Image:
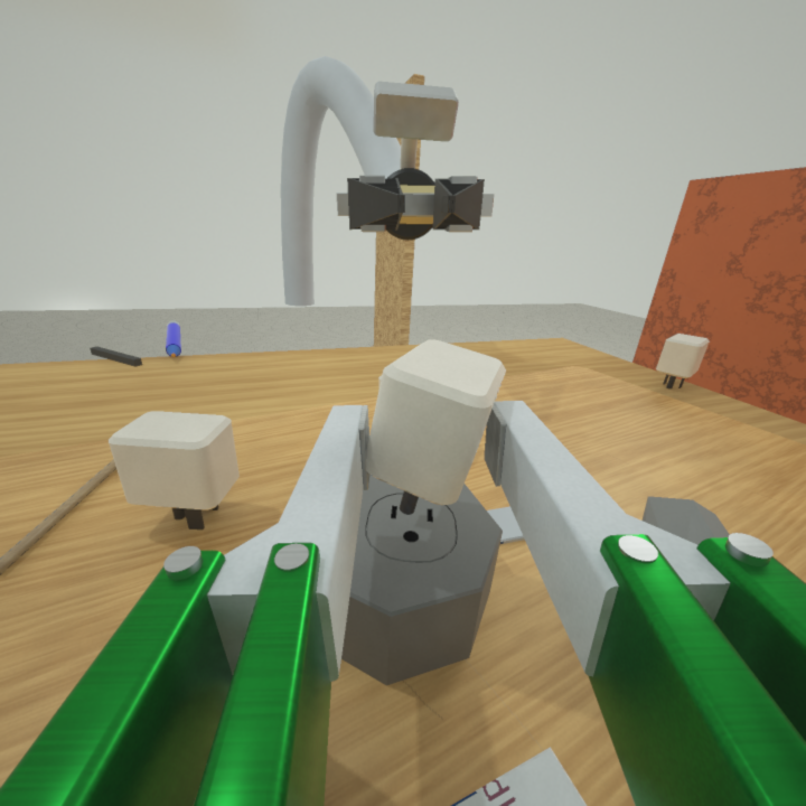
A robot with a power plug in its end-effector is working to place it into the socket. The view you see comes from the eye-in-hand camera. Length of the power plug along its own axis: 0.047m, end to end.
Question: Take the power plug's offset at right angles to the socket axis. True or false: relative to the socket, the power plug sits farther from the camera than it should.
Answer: False
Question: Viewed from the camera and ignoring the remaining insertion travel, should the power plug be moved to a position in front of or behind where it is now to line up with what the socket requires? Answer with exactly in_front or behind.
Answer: behind
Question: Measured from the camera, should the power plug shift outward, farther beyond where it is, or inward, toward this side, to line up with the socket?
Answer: Outward
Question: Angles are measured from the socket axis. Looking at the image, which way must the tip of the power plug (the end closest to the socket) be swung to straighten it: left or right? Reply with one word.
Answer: right
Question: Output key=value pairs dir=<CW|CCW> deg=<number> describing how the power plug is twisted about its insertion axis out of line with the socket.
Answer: dir=CW deg=18
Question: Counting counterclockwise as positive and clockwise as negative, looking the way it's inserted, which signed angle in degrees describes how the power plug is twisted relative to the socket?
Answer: -18°
